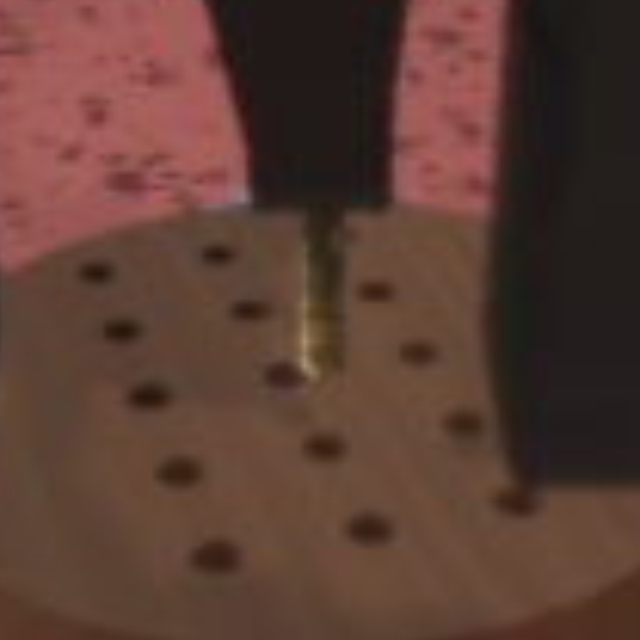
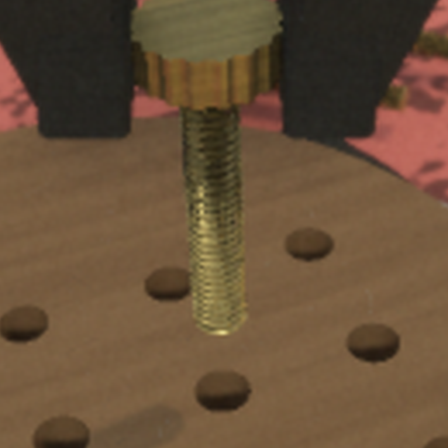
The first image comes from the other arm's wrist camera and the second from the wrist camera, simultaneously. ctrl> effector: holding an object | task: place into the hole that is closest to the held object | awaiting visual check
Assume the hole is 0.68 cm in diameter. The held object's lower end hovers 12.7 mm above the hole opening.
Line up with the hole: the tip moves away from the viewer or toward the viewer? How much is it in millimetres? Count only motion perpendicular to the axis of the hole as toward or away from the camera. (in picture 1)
0 mm
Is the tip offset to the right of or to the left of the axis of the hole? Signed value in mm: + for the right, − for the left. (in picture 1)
0
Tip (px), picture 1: x=324, y=366
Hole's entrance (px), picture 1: x=326, y=447
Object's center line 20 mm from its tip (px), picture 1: x=322, y=230
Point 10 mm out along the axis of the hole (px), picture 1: x=325, y=383
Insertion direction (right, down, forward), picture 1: [0.04, 0.84, 0.53]
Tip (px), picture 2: x=220, y=317
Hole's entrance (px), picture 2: x=222, y=390
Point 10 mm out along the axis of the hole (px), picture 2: x=219, y=334
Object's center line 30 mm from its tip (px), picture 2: x=209, y=95
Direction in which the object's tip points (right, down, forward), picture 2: [0.04, 0.82, 0.57]
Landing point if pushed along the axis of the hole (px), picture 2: x=224, y=390
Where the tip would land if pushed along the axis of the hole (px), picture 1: x=326, y=448
